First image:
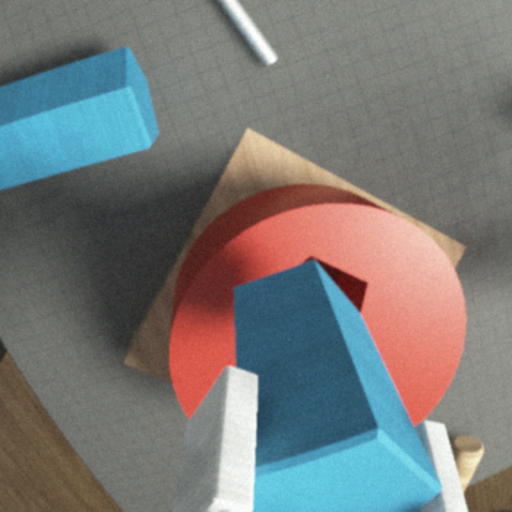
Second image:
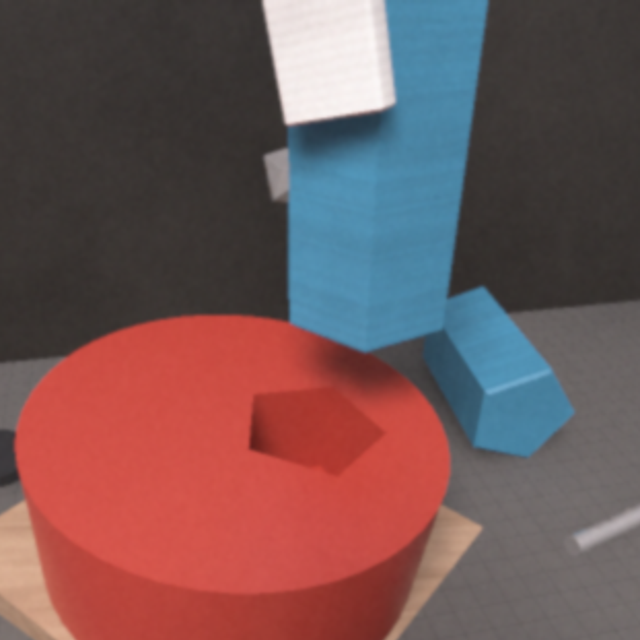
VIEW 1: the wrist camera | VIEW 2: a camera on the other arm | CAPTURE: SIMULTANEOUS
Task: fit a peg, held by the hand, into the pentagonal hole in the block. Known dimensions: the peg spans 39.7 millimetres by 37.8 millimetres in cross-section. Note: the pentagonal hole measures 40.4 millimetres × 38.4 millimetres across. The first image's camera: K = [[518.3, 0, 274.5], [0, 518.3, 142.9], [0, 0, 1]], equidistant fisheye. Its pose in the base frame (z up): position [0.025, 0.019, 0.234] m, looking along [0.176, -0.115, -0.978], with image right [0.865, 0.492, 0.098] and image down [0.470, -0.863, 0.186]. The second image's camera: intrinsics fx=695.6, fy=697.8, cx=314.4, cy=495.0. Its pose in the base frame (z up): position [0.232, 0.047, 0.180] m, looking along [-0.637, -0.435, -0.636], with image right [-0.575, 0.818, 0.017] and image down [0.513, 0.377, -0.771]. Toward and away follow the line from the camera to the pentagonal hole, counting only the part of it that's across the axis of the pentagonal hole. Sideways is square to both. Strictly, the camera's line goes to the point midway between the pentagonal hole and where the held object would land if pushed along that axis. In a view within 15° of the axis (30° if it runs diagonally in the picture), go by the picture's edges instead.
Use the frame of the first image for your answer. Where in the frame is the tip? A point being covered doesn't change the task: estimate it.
(292, 318)
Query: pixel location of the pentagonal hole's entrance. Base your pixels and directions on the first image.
(316, 309)
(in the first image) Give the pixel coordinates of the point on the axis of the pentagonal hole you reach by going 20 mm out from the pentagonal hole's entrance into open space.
(331, 332)
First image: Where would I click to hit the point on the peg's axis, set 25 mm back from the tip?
(302, 365)
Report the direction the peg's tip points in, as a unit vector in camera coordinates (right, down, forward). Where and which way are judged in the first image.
[-0.08, -0.19, 0.98]
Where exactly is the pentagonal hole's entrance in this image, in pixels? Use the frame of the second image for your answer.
(312, 426)
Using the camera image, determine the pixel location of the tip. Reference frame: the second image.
(365, 320)
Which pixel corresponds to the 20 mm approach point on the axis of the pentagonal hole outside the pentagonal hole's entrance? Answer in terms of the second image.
(321, 365)
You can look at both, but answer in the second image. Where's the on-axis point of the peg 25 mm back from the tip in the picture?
(371, 224)
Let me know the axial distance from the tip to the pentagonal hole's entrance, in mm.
27.2 mm
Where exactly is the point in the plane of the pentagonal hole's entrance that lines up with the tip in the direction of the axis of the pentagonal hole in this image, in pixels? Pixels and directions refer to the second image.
(349, 402)
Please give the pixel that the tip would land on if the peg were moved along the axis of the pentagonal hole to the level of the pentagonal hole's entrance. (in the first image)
(277, 287)
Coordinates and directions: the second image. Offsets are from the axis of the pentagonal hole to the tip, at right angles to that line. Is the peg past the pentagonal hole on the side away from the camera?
Yes
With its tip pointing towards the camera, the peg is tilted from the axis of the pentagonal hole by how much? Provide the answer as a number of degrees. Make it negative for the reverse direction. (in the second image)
4
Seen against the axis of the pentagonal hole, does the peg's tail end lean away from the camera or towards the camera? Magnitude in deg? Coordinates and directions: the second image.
away, 4°
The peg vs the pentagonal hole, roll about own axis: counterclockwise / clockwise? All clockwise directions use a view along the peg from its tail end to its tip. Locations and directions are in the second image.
clockwise
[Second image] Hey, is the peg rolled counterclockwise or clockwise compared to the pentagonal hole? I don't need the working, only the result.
clockwise
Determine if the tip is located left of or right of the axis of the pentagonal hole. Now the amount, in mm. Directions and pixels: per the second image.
right, 9.5 mm
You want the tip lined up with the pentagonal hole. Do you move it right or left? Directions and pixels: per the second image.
left
